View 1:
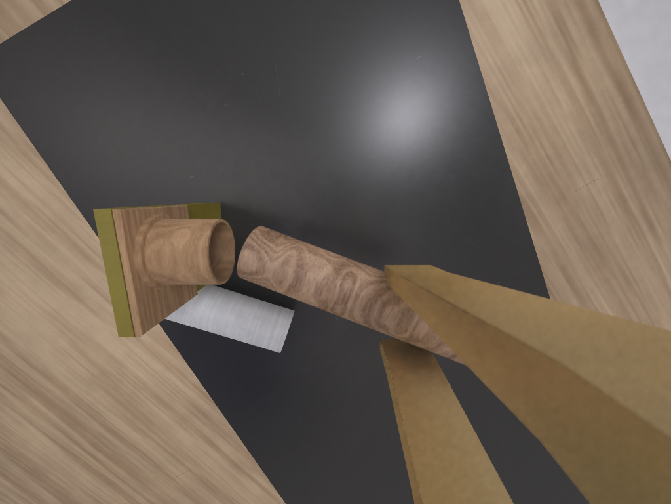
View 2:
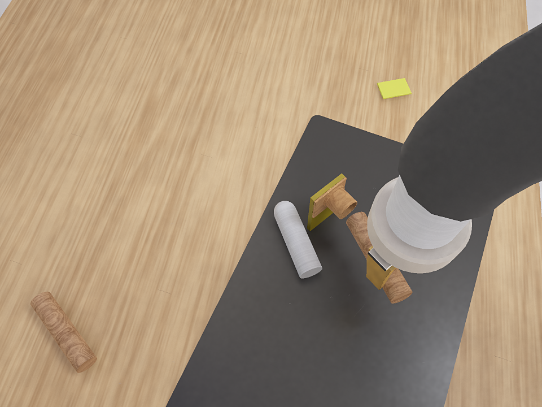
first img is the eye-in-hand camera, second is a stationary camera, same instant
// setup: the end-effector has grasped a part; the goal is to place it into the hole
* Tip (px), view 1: (252, 252)
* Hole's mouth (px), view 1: (223, 251)
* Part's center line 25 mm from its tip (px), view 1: (302, 271)
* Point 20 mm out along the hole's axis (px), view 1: (266, 251)
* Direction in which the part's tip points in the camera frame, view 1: [-0.94, -0.35, 0.06]
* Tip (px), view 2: (355, 218)
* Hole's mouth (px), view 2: (348, 210)
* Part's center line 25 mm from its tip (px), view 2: (365, 235)
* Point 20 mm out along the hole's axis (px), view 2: (360, 222)
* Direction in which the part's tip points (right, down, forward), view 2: [-0.35, -0.76, 0.56]
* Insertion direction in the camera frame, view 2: [-0.64, -0.68, 0.36]
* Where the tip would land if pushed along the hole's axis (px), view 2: (348, 211)
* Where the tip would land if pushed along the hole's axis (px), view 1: (224, 251)
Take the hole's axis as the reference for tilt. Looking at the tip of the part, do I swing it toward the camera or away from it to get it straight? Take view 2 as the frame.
Toward
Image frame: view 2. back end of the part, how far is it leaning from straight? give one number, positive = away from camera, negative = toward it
-16°
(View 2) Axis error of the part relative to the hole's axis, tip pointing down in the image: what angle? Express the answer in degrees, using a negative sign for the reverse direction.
-13
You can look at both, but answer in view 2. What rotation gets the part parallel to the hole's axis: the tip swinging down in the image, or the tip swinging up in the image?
Down
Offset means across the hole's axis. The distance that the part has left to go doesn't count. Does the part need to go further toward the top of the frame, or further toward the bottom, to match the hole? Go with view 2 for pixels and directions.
Further toward the top
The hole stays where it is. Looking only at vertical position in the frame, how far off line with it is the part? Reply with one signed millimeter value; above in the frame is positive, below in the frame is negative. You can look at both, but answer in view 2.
-1 mm
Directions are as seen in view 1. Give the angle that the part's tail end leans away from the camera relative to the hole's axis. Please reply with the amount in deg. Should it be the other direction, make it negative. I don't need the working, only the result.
-5
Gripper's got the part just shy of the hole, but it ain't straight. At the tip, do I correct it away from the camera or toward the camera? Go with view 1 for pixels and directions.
Toward
